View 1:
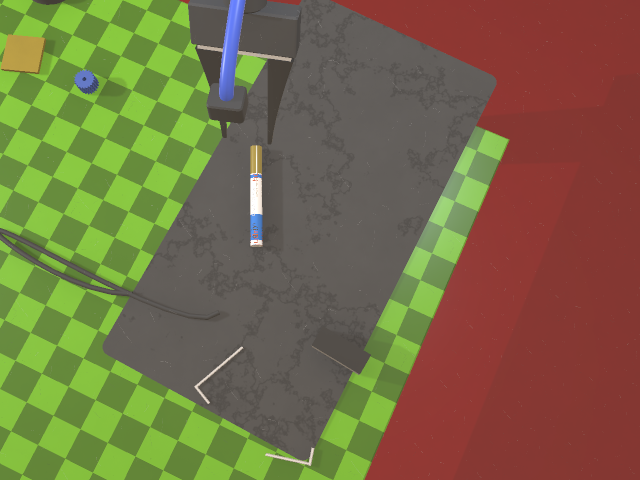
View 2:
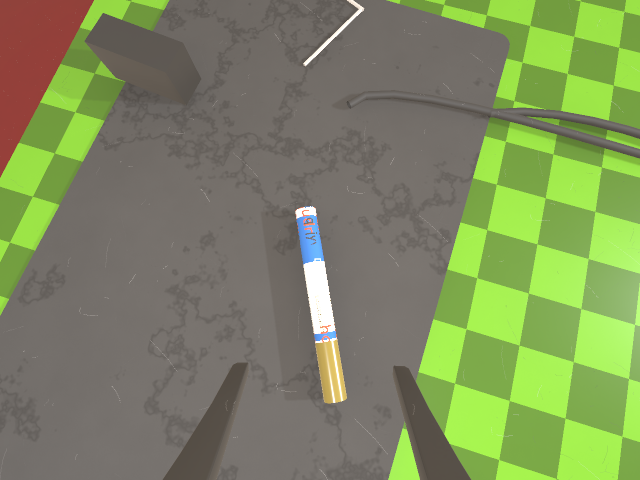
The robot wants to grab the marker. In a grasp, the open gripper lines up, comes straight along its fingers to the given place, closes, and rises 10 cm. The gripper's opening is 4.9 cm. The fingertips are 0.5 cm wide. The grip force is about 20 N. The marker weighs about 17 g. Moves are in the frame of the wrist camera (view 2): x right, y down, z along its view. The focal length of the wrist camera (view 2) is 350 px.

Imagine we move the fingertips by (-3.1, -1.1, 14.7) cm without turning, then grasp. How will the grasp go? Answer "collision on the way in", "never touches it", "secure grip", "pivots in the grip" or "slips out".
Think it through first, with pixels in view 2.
Open fingertips: (247, 281) and (312, 283)
Their height above the table: 0.4 cm
Way in: a finger hits the marker at (316, 293).
Answer: collision on the way in

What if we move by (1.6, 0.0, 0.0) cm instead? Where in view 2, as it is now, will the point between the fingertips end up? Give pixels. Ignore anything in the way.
(368, 368)

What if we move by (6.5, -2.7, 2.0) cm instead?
(484, 281)
